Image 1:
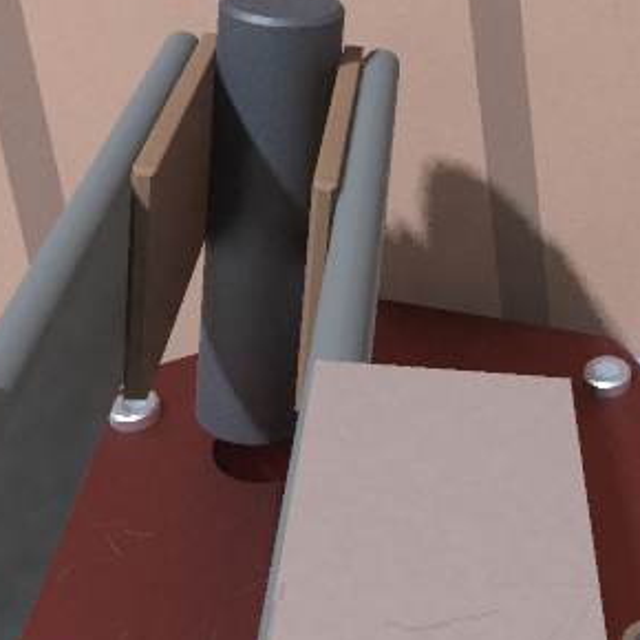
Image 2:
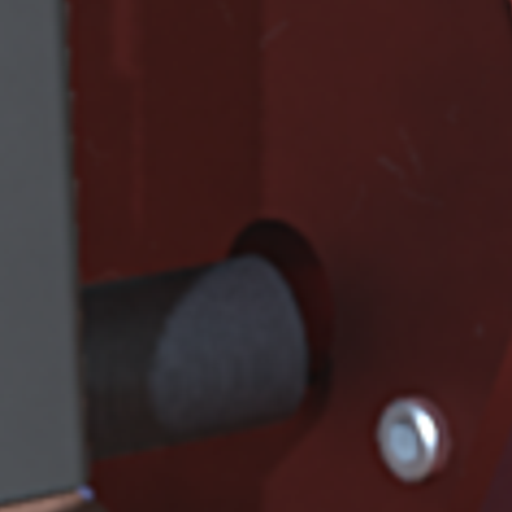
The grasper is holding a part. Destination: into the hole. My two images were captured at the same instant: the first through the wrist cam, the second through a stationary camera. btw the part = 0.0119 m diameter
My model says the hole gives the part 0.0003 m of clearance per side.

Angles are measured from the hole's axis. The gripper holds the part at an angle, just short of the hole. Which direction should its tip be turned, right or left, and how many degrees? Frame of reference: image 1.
Right, 10 degrees
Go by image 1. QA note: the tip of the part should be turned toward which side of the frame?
Right
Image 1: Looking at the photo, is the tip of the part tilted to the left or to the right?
To the left.
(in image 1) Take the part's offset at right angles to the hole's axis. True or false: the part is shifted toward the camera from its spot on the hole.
False
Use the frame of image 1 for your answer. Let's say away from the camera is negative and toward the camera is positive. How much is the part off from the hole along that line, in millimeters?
-2.0 mm
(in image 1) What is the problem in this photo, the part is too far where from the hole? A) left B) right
A
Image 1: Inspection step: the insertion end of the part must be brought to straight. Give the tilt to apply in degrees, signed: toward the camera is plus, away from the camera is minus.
-2°
